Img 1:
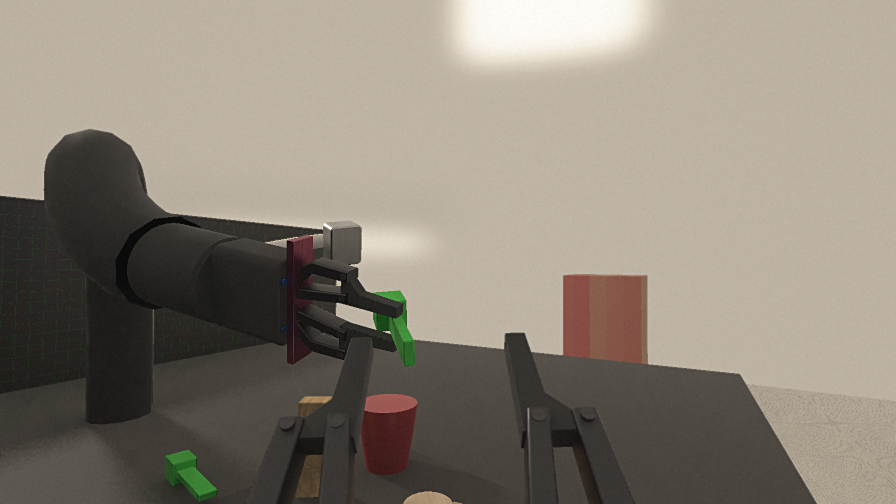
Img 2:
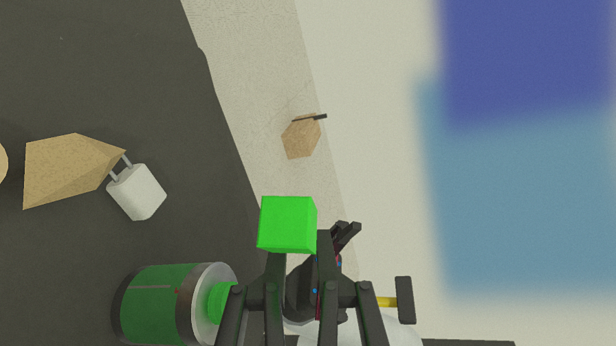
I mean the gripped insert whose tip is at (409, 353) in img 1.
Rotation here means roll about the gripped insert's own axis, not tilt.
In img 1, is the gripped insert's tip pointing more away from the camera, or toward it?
toward
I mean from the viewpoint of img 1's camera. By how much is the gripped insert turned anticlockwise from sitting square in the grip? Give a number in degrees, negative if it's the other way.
5
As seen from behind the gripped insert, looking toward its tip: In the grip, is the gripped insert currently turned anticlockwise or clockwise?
clockwise
